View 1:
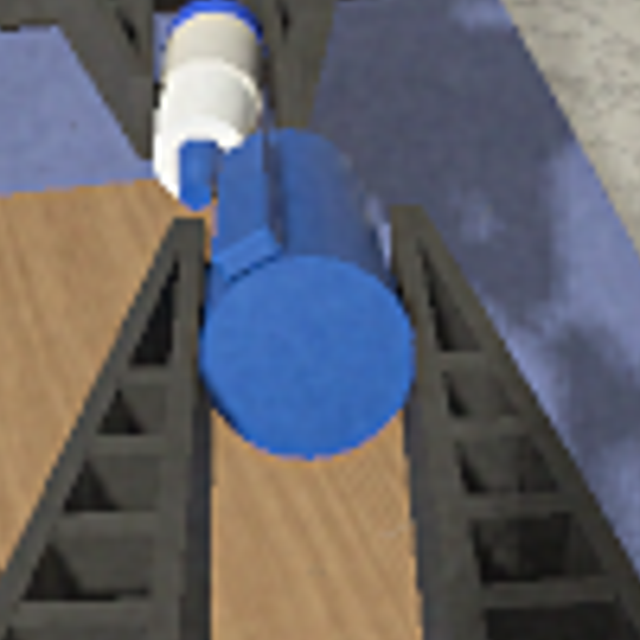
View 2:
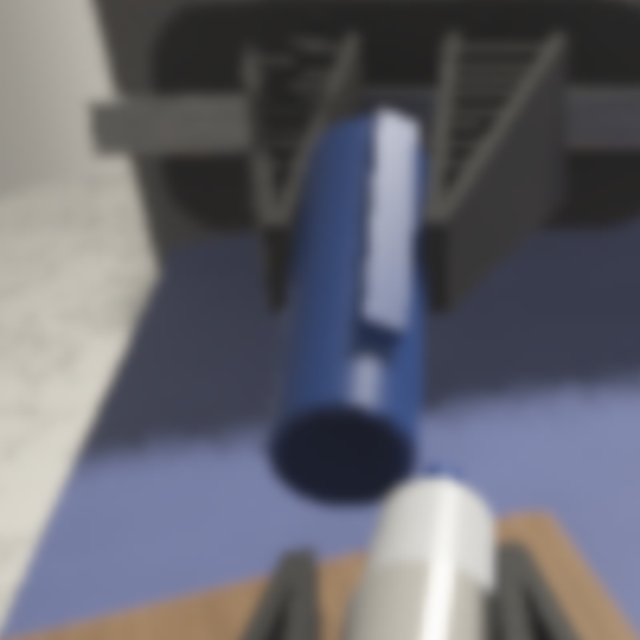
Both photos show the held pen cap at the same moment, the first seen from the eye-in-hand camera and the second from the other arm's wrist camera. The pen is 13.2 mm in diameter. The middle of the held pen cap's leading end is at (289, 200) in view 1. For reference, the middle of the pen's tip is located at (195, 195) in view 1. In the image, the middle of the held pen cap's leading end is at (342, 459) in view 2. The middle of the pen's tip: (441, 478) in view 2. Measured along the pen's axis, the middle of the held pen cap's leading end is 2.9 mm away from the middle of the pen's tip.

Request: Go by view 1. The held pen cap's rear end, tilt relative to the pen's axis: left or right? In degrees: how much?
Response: 1 degree right

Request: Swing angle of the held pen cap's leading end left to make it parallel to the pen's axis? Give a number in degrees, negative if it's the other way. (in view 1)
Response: -1

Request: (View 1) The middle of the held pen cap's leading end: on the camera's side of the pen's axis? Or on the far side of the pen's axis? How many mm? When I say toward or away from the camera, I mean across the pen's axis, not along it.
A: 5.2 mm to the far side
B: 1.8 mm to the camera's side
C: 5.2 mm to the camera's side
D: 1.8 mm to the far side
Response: B

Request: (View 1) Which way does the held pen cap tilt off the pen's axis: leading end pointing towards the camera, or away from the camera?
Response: Away
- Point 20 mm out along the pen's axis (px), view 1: (183, 279)
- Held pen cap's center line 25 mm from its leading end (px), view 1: (295, 255)
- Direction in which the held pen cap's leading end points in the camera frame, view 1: [0.08, -0.26, 0.96]
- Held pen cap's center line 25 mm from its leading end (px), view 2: (354, 315)
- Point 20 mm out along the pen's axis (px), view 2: (452, 390)
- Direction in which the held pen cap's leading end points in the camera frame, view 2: [-0.10, 0.76, -0.64]
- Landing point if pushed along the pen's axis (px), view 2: (338, 473)
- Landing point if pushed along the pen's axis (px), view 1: (289, 189)
